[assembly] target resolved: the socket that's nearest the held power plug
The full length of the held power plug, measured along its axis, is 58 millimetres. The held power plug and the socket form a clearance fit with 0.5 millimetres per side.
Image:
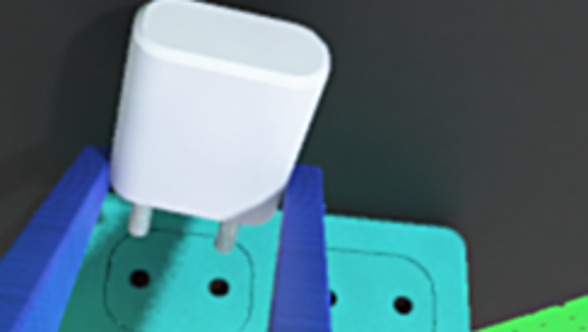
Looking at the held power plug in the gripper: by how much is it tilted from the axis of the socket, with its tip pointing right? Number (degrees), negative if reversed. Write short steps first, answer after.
Tip at (180, 238)
50 mm back along its center line: (224, 70)
If it were straight, that would be at (189, 98)
The difference has a component of 33.2 px right
At about 5.7 px/mm, that's 33.2 / 5.7 = 5.8 mm
Its rear end leans asin(5.8 / 50) = 7° that way, so its tip points left
Final answer: -7
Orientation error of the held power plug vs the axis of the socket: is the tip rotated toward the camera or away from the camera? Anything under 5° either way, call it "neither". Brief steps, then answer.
Tip at (180, 238)
50 mm back along its center line: (224, 70)
If it were straight, that would be at (189, 98)
The difference has a component of 32.7 px away from the camera
At about 4.46 px/mm, that's 32.7 / 4.46 = 7.3 mm
Its rear end leans asin(7.3 / 50) = 8° that way, so its tip points toward the camera
Final answer: toward
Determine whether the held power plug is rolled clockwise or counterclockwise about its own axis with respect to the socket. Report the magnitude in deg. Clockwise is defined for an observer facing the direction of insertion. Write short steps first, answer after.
Across its tip, its midline runs from (128, 227) to (232, 248)
Matched to the socket, that would run from (128, 229) to (232, 247)
So it's rolled about 2° clockwise
Final answer: 2° clockwise
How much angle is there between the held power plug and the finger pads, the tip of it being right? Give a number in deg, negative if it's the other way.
-11
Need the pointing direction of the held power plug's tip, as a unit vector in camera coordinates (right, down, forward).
[-0.26, 0.65, 0.71]
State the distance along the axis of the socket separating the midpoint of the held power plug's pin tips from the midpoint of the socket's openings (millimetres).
22.1
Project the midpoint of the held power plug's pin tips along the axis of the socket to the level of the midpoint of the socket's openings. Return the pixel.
(177, 282)
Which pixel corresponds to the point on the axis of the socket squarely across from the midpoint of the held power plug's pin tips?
(181, 238)
